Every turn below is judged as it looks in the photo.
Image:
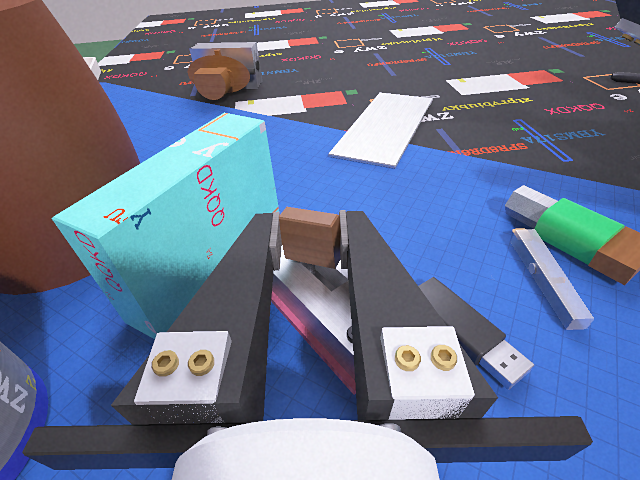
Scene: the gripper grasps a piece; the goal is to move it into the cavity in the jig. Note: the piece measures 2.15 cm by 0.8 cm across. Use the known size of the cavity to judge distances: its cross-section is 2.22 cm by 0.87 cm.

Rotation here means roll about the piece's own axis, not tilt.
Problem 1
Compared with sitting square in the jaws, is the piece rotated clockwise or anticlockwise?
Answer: clockwise
